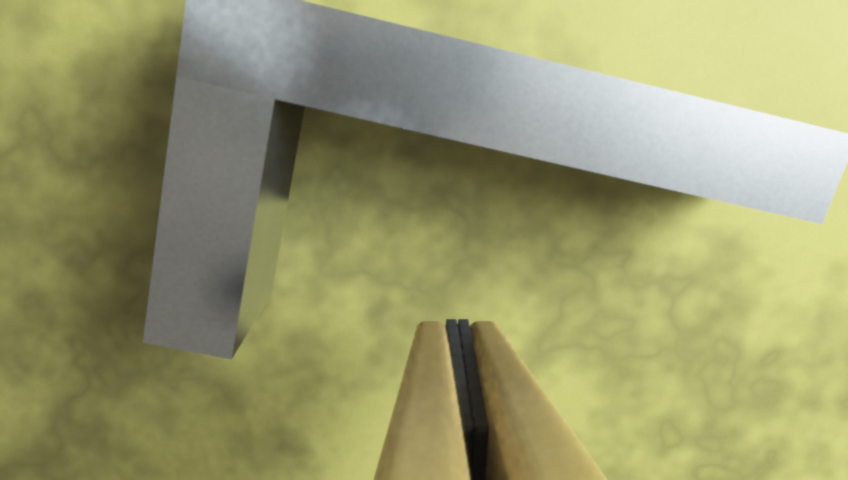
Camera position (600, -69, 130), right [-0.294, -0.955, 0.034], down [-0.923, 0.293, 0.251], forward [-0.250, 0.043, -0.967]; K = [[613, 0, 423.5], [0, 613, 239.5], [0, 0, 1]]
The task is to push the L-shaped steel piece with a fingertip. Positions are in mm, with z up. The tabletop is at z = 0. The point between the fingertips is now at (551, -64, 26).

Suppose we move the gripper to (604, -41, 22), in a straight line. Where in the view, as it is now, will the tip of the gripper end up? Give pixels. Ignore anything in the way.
(238, 109)

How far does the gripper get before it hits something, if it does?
About 37 mm
